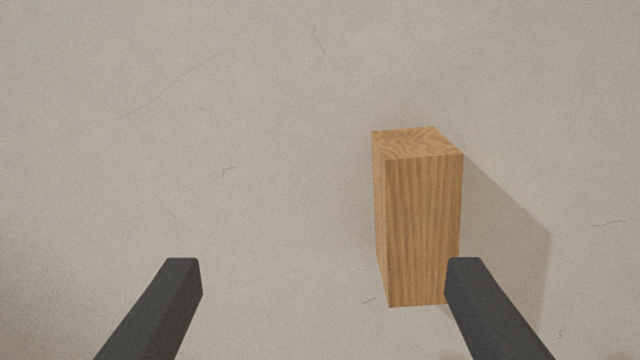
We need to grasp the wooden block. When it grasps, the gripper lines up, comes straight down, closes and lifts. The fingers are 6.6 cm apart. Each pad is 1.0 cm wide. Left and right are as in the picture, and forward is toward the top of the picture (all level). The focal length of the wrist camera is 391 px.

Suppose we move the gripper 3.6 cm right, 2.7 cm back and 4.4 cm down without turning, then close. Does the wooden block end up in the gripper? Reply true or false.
true
